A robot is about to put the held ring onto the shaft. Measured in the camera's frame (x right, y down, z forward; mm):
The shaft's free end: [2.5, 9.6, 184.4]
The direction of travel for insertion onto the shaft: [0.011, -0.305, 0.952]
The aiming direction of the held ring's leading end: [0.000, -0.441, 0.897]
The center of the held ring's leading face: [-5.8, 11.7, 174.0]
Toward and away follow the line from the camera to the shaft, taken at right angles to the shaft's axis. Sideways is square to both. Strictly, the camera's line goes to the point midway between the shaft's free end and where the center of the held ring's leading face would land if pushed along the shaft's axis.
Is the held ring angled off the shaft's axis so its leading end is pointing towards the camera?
Yes
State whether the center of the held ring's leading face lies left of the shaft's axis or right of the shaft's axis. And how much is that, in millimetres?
Left, 8.2 mm
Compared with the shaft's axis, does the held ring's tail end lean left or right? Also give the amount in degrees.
Right, 1 degree
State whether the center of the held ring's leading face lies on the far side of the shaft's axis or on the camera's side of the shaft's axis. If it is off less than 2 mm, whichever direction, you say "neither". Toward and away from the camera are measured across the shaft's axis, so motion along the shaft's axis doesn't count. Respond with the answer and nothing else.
neither
